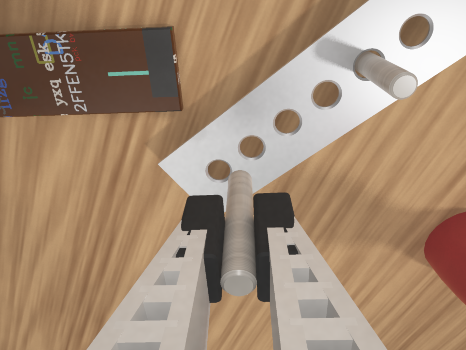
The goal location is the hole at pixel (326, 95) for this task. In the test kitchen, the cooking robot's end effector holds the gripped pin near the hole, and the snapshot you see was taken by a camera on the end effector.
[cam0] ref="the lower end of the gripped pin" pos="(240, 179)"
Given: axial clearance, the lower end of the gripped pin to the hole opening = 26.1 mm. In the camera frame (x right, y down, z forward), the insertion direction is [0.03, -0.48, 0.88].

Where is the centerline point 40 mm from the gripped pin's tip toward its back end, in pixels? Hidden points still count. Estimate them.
(238, 279)
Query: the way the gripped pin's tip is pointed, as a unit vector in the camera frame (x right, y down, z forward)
[0.03, -0.48, 0.88]
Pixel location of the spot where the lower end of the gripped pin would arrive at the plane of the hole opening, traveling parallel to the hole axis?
(240, 144)
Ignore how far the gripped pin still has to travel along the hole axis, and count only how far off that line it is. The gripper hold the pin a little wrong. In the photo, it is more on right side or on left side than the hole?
Left side
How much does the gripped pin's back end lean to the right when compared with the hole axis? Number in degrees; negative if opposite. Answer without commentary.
0
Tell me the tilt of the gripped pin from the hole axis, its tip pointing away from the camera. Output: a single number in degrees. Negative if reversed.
0
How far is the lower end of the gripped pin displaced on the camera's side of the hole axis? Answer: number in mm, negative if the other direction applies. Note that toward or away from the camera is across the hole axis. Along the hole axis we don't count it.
-8.0
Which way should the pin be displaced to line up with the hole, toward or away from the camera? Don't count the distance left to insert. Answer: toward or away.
toward
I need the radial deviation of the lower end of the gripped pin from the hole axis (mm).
34.9 mm
